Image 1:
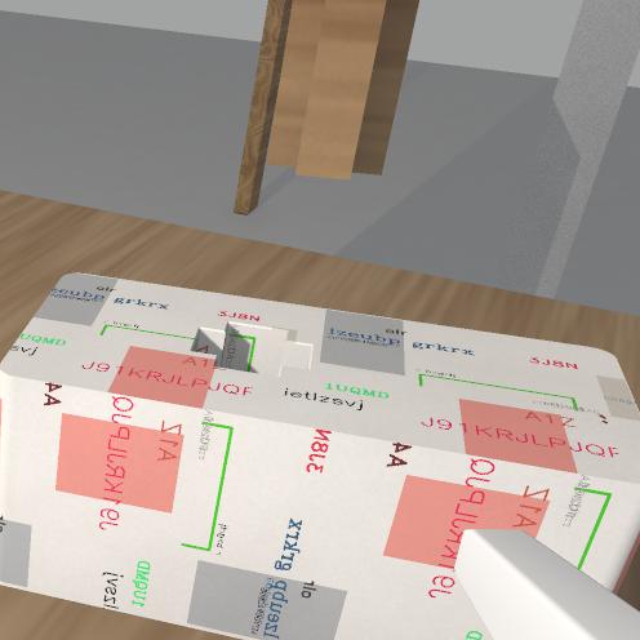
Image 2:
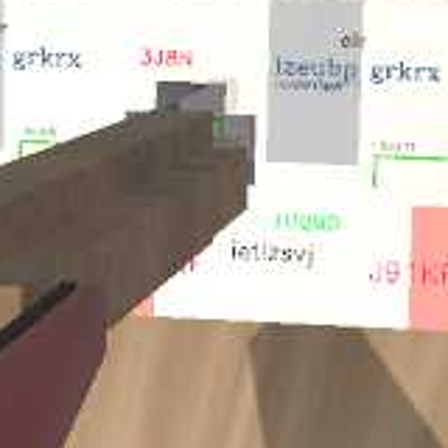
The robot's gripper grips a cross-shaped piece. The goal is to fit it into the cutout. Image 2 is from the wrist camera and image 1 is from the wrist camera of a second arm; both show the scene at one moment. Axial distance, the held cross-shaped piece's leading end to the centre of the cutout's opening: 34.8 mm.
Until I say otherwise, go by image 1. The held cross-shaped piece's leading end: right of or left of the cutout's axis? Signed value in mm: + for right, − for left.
6.0

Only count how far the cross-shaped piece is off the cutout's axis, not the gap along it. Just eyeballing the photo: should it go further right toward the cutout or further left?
It should go further left.

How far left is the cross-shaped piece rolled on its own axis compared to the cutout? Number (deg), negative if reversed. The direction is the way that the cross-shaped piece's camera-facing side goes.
-1.1
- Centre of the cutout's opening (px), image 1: [252, 347]
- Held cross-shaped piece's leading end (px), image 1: [323, 163]
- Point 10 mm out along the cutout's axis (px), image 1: [261, 297]
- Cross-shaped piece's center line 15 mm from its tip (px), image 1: [341, 69]
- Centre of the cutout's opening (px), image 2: [190, 147]
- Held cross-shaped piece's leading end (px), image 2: [182, 176]
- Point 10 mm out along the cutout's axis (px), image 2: [177, 155]
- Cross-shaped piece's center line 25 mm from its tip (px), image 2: [136, 203]
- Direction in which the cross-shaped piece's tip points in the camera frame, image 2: [0.09, -0.11, 0.99]
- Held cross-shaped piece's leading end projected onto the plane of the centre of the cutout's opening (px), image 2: [226, 144]
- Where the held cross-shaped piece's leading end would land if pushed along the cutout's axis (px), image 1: [285, 351]
